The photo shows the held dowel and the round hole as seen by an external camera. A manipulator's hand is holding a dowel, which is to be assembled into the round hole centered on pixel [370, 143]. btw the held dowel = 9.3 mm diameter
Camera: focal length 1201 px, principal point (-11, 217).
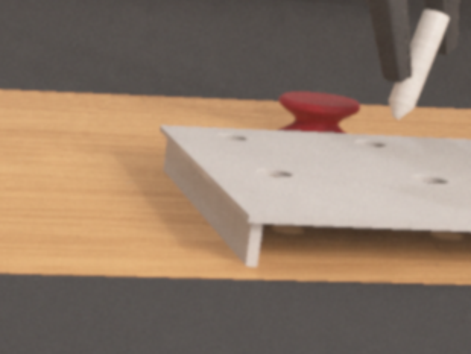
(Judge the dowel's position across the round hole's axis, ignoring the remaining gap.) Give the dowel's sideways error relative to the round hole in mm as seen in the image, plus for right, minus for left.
+7.3 mm
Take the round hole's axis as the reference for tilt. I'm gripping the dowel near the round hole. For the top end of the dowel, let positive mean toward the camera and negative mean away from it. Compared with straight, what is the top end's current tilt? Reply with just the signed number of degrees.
-17
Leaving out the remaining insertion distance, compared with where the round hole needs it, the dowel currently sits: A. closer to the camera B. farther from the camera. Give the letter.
B
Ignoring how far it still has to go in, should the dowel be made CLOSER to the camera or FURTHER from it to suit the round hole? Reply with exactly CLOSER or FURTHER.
CLOSER
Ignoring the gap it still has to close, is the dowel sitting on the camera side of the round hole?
No
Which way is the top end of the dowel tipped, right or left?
It's tipped right.
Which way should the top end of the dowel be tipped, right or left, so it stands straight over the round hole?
It should be tipped left.
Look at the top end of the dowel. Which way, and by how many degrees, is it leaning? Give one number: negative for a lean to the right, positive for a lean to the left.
-12°
